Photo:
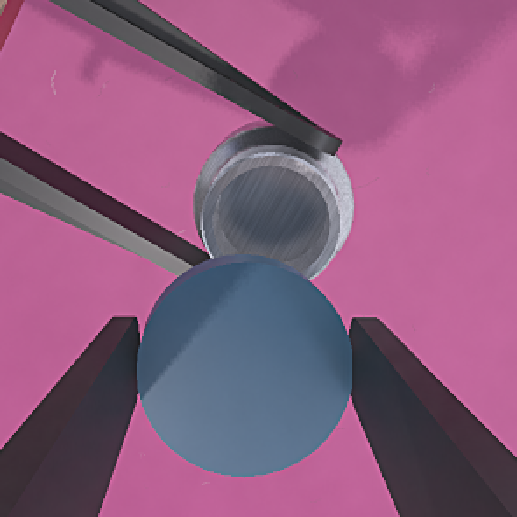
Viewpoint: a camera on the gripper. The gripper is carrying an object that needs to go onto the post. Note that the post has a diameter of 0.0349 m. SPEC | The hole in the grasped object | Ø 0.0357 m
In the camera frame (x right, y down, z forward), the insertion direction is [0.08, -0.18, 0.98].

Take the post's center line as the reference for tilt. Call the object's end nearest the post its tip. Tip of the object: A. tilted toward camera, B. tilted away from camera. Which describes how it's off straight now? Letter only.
B
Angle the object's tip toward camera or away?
toward
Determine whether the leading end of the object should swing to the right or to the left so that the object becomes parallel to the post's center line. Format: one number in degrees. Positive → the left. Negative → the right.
-6
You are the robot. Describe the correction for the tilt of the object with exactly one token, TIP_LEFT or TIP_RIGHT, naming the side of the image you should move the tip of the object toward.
TIP_RIGHT
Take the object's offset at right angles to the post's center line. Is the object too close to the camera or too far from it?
Too far
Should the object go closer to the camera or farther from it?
Closer
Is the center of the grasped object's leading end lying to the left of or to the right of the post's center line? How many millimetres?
left, 3 mm
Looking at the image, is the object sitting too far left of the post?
Yes
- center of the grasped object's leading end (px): [241, 353]
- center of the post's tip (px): [271, 223]
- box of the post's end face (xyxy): [203, 156, 339, 289]
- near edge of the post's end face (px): [279, 156]
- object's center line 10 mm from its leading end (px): [245, 367]
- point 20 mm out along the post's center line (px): [269, 244]
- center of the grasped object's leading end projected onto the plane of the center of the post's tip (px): [250, 297]
